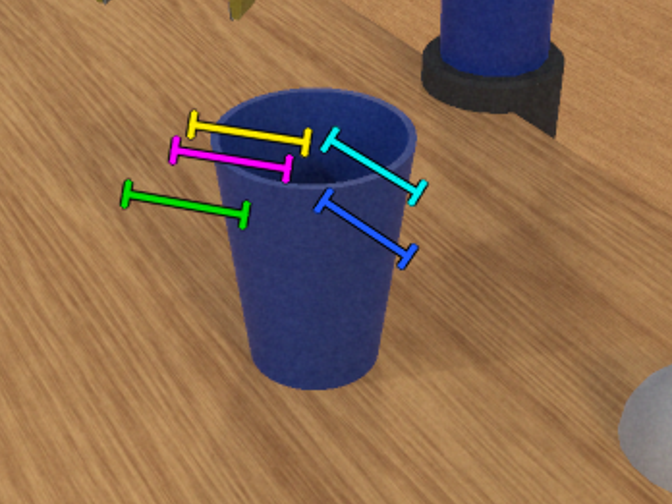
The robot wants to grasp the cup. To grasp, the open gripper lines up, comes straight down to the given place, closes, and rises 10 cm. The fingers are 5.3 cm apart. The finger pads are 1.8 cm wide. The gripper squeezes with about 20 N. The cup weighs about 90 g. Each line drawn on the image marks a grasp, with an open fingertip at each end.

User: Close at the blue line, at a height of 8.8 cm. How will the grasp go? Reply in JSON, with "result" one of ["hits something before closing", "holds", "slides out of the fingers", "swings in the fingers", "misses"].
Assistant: {"result": "holds"}
